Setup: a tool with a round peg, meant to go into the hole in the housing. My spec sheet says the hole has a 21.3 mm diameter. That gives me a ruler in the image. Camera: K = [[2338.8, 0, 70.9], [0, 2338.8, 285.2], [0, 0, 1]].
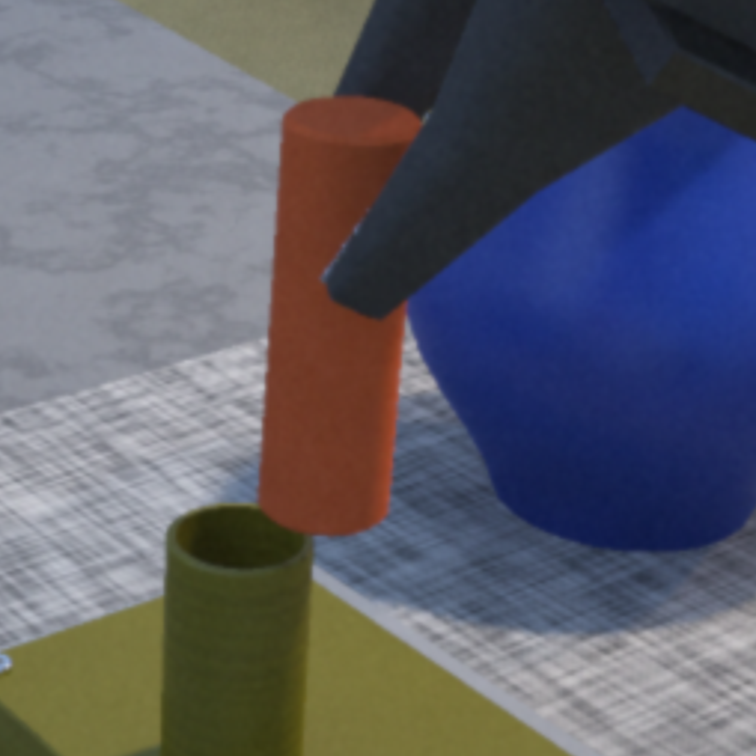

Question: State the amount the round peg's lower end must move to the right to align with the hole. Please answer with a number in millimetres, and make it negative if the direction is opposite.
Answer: -13.1
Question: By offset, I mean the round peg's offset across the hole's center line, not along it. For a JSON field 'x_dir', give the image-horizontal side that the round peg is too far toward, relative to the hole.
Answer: right
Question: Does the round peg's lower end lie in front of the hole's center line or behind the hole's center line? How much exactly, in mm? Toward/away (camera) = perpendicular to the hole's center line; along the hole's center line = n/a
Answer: 3.2 mm in front
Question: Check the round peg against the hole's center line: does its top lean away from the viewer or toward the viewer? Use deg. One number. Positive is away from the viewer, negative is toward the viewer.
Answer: 0
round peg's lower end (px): x=322, y=507
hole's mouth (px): x=239, y=536
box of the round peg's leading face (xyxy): [263, 480, 381, 536]
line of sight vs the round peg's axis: 62°
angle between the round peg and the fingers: 28°
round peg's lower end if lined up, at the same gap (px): x=241, y=493
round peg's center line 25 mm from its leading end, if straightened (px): x=330, y=366
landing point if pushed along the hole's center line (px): x=320, y=550
